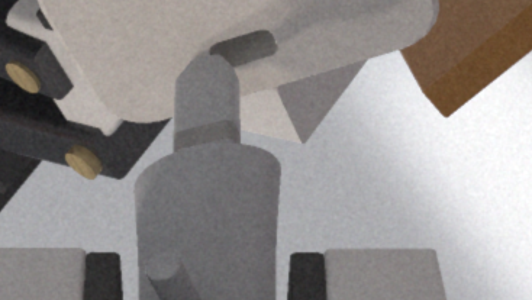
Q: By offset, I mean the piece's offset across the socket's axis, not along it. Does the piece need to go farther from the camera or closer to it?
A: Closer to the camera, by 1.3 mm.
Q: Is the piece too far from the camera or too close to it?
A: Too far from the camera, by 1.3 mm.
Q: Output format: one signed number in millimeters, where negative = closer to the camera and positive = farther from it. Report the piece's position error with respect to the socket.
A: 1.3
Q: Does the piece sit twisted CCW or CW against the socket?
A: It sits twisted 3° CW.
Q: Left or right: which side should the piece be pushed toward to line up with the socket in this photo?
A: right
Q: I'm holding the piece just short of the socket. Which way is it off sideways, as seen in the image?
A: Left.
